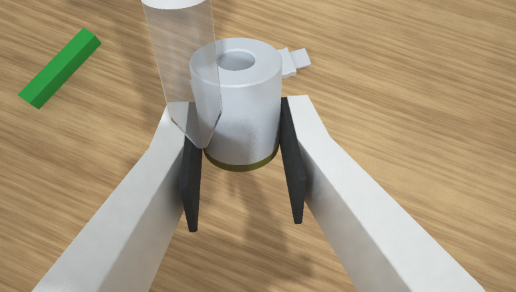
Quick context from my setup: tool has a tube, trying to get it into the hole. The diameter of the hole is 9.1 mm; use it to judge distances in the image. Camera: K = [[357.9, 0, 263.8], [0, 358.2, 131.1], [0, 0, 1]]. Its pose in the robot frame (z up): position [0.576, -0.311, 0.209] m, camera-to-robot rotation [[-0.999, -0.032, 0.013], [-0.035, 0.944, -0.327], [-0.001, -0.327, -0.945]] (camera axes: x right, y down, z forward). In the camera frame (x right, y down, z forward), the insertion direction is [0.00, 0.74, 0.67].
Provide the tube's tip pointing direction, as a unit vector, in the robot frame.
[-0.02, 0.46, -0.89]

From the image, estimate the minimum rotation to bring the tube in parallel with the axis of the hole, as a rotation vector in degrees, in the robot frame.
[1, 0, 0]

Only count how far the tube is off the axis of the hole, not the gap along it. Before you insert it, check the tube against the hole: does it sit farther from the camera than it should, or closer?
Closer

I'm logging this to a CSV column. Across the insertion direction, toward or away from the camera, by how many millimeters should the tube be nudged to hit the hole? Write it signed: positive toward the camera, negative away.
-27.9

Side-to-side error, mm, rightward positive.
-8.5 mm

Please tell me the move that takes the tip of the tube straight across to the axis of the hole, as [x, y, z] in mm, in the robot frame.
[-3.4, -25.5, -13.8]
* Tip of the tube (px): (201, 144)
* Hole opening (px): (236, 59)
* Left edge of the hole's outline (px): (216, 60)
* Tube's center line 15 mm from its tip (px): (189, 72)
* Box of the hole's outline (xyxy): [216, 49, 255, 69]
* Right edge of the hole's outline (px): (255, 57)
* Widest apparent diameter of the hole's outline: 38 px
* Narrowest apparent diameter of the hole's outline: 20 px
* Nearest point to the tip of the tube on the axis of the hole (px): (236, 58)
